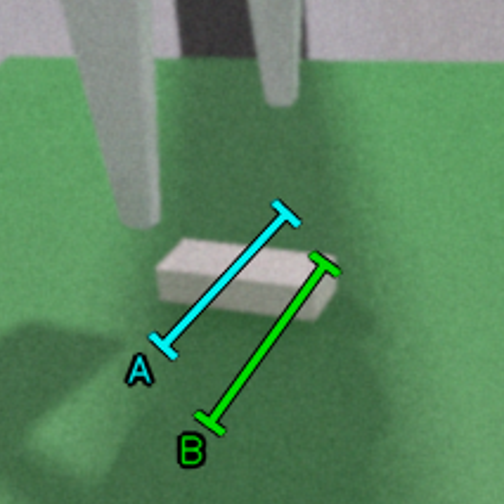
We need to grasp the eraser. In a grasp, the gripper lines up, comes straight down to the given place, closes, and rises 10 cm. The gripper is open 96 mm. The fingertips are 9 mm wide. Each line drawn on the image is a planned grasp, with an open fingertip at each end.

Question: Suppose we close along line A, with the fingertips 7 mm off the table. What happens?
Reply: It's held firmly, and lifts cleanly.
